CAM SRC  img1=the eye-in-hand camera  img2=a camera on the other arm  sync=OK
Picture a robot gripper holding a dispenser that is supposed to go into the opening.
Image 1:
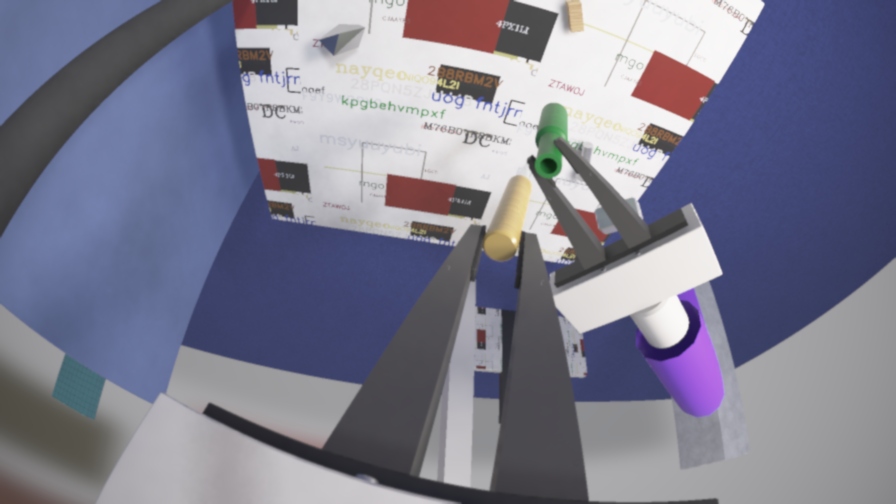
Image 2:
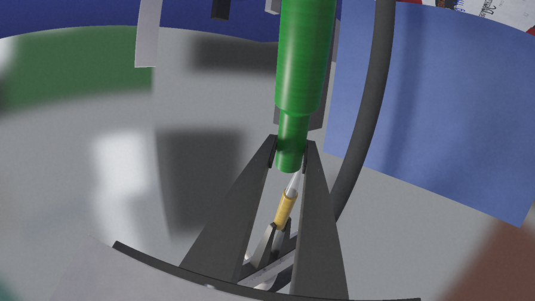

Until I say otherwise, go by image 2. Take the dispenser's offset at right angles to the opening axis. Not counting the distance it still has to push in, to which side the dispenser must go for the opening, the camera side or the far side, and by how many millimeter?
To the camera side, 11 mm.
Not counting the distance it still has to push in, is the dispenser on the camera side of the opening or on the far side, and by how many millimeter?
On the far side, 11 mm.
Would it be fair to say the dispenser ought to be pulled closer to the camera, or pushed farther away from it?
pulled
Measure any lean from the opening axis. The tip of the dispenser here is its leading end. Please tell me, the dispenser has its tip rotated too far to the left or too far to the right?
Too far to the right.
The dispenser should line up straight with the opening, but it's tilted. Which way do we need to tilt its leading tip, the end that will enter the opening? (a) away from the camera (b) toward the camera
a
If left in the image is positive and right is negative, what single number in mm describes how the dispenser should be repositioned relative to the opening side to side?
+10 mm
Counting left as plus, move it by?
10 mm
